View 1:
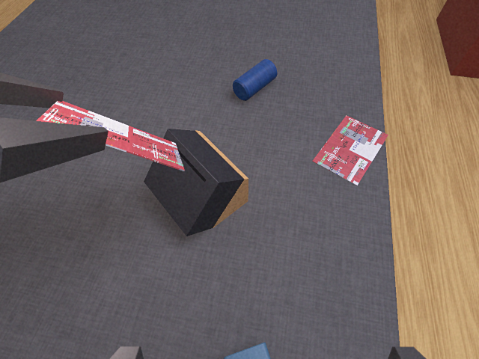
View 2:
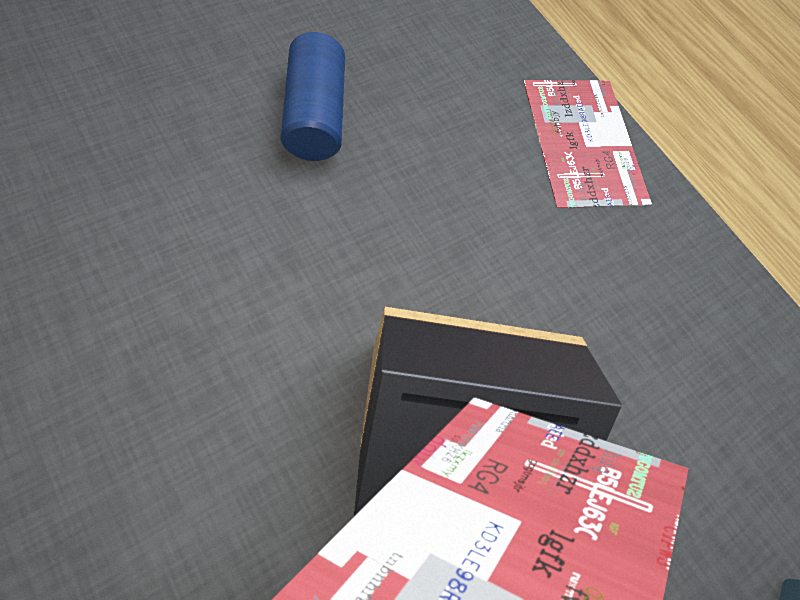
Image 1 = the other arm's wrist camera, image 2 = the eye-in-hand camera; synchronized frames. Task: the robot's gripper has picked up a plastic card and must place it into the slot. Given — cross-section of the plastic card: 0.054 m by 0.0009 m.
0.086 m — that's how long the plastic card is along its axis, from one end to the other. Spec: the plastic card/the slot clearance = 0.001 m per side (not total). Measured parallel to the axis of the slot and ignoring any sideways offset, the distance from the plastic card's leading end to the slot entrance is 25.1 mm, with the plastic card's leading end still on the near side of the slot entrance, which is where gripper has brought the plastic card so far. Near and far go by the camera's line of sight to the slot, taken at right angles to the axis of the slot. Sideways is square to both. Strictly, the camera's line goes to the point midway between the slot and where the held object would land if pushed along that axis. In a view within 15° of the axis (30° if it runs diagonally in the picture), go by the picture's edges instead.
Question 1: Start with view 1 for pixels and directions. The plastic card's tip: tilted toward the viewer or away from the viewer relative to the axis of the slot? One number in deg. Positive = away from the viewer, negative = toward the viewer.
-26
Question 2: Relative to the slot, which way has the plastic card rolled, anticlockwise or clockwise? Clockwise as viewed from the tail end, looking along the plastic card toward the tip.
Anticlockwise
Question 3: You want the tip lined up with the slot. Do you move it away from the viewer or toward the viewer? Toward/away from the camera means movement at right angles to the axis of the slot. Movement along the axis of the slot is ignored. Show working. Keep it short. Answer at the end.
View 1: tip at [179, 155], slot at [186, 160]
View 2: tip at [570, 430], slot at [490, 409]
Let g be the gap along the axis, d the offset away from view 1's camera, and s the offset downward in view 1
s ≈ -3.5 mm
In view 1 it looks 4.6 mm out along the axis: 0.73 g + 0.69 d + 0.01 s = 4.6
In view 2 it looks 18.4 mm across the axis (right is positive): -0.97 d + 0.24 s = 18.4
Solving: g = 25.1 mm, d = -19.8 mm
Answer: Away
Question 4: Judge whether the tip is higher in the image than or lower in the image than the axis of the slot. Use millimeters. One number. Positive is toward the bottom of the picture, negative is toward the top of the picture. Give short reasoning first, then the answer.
Tip at [179, 155], slot at [186, 160]
Gap along the axis ≈ 25.1 mm
Pushed straight in, it lands at [202, 155]
Its miss has a component of 4.2 px toward the top of the picture
Scale that way ≈ 1.19 px/mm
Offset = 4.2 / 1.19 = 3.5 mm
Answer: -3.5
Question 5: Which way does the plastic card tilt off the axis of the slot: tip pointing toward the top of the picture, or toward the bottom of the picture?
Down
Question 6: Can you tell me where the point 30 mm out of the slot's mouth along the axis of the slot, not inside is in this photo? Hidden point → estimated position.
[157, 161]
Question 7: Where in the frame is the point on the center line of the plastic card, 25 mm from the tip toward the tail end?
[146, 144]
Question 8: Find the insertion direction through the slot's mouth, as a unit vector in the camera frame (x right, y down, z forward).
[0.59, -0.08, 0.80]
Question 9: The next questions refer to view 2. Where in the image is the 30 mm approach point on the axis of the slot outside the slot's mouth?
[508, 482]
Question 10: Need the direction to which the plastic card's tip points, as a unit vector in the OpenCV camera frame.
[0.54, -0.28, 0.80]
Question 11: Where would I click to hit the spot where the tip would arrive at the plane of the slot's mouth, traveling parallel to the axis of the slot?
[546, 375]
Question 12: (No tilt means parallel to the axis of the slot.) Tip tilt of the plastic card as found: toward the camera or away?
As found, the tip is tilted 19° away from the camera.
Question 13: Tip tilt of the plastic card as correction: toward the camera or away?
As correction, the tip should be tilted 19° toward the camera.
